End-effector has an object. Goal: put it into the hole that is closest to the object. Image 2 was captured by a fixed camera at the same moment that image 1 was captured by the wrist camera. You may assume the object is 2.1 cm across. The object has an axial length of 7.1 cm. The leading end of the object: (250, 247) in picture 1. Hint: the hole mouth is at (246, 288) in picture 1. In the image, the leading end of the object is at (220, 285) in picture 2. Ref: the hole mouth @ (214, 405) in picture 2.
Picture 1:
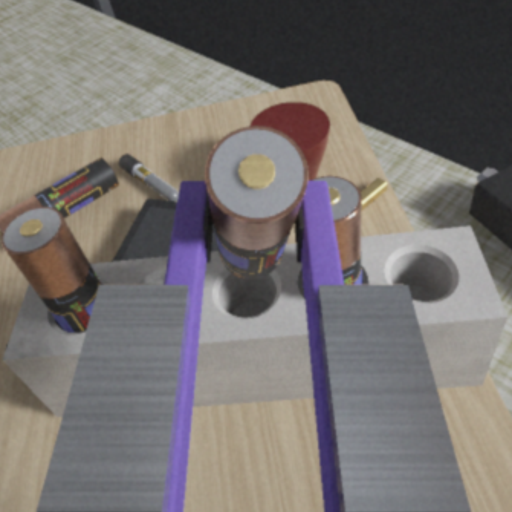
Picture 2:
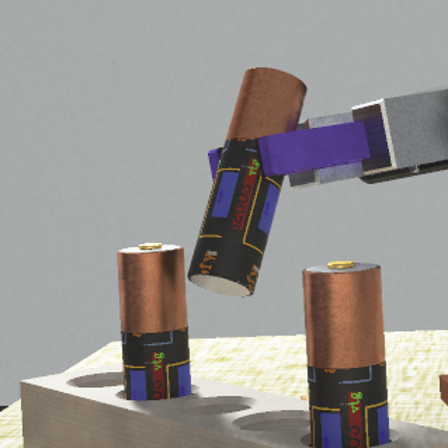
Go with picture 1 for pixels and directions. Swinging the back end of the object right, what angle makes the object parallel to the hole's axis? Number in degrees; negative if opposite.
-3

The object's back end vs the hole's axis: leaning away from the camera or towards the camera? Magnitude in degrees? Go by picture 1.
28° towards

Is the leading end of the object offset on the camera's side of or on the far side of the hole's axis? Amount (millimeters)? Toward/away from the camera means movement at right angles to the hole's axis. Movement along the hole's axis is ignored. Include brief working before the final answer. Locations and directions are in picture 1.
Picture 1: tip at (250, 247), hole at (246, 288)
Picture 2: tip at (220, 285), hole at (214, 405)
Let g be the gap along the axis, d the offset away from picture 1's camera, and s the offset to the right in picture 1
s ≈ 4.8 mm
In picture 1 it looks 12.5 mm out along the axis: 0.58 g + 0.81 d - 0.02 s = 12.5
In picture 2 it looks 35.7 mm out along the axis: 0.98 g - 0.13 d + 0.15 s = 35.7
Solving: g = 34.5 mm, d = -9.1 mm
Answer: 9.1 mm to the camera's side
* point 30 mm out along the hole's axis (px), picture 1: (234, 238)
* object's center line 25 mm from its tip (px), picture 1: (252, 228)
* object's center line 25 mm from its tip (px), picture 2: (240, 210)
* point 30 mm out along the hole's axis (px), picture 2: (209, 305)
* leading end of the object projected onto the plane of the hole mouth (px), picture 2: (225, 398)
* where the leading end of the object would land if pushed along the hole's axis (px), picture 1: (263, 305)

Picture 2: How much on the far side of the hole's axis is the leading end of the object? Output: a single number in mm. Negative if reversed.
9.7
